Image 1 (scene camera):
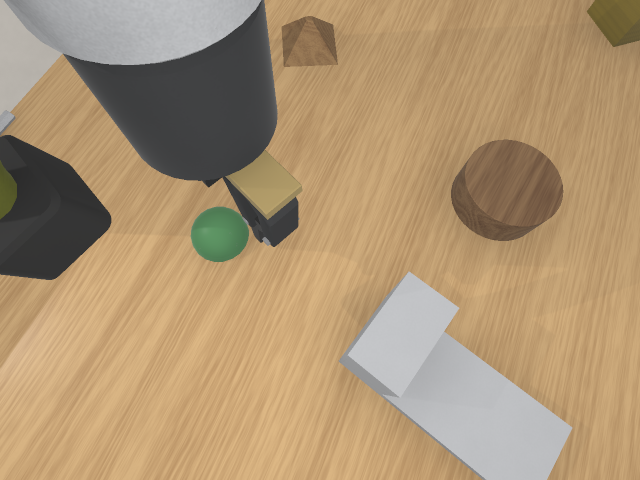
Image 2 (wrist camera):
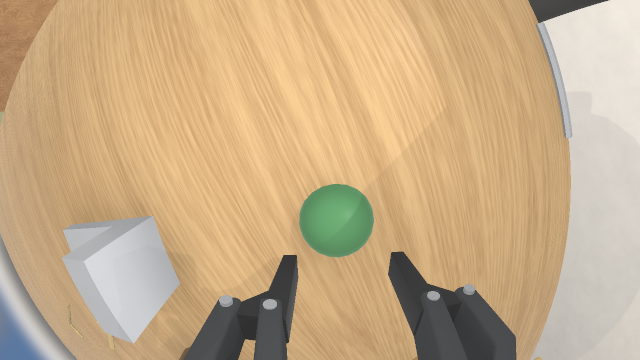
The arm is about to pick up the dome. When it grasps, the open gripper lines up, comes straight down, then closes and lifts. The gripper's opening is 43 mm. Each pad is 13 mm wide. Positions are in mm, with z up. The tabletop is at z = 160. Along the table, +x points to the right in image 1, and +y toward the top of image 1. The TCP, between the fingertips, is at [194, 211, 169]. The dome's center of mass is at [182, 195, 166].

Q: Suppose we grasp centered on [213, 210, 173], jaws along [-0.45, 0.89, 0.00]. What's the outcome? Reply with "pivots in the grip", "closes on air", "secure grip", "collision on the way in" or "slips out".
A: closes on air
